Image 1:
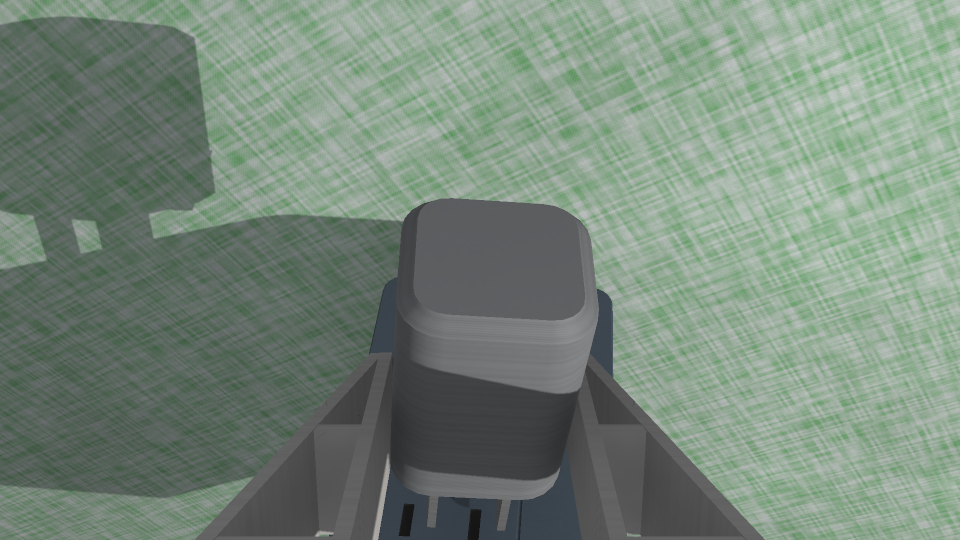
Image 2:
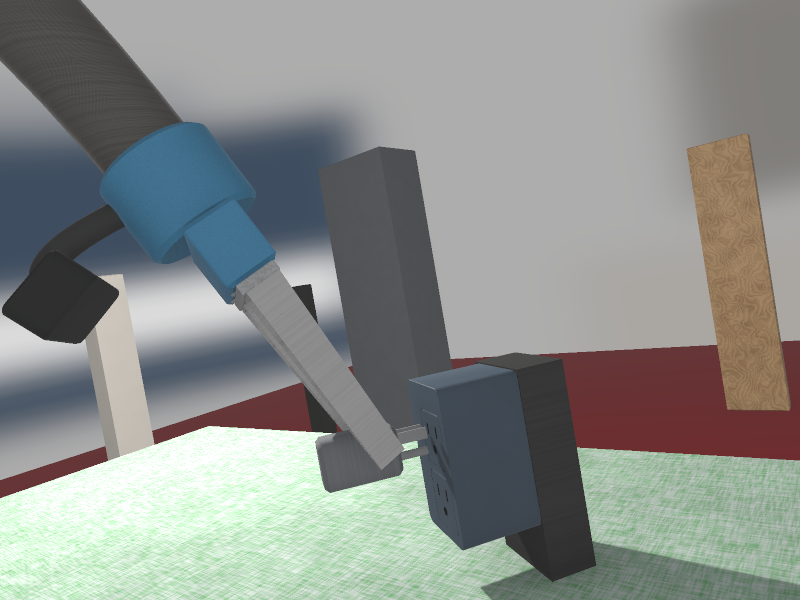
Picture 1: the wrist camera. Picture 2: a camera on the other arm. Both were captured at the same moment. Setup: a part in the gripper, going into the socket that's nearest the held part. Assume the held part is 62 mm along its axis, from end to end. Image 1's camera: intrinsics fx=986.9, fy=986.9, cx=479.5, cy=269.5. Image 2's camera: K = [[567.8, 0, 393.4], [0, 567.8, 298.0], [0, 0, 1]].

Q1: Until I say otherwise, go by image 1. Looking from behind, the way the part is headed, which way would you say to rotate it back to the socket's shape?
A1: Clockwise.

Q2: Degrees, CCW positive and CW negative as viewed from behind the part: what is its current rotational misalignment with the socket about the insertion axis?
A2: 5°

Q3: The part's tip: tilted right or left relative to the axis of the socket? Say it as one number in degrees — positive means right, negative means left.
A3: -5

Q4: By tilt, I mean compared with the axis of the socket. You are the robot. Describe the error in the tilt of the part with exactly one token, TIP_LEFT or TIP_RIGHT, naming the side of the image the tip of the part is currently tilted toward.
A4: TIP_LEFT

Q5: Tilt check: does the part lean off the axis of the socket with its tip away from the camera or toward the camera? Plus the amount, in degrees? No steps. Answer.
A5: 0 degrees

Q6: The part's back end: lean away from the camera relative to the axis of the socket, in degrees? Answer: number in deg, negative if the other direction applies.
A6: 0

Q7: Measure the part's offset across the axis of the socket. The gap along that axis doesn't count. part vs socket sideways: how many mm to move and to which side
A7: 4.3 mm, left

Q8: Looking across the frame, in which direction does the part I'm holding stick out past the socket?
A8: To the right.

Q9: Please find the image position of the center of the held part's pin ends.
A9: (466, 490)

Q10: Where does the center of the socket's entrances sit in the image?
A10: (443, 498)

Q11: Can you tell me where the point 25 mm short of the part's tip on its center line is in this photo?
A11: (477, 410)

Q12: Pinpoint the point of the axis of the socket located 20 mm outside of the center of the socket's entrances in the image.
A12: (440, 436)

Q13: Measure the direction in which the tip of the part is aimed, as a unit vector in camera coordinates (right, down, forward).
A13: [-0.09, 0.70, 0.71]

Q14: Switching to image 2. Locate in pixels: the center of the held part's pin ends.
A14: (426, 439)

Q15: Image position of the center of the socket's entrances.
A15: (433, 439)

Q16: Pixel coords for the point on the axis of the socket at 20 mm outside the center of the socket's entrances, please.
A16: (400, 448)

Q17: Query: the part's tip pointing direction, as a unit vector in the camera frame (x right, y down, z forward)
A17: [0.96, -0.18, 0.21]

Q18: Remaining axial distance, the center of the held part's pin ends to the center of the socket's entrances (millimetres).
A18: 2.9 mm

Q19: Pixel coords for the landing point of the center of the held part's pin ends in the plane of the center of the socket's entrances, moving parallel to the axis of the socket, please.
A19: (430, 438)

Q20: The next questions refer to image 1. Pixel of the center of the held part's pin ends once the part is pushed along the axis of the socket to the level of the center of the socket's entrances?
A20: (466, 498)

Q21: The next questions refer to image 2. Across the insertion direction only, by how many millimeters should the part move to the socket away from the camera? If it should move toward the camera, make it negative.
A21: -4.2 mm

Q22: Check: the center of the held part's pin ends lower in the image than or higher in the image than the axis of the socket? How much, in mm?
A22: 0.9 mm higher

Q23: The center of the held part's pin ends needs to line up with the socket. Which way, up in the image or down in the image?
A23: down
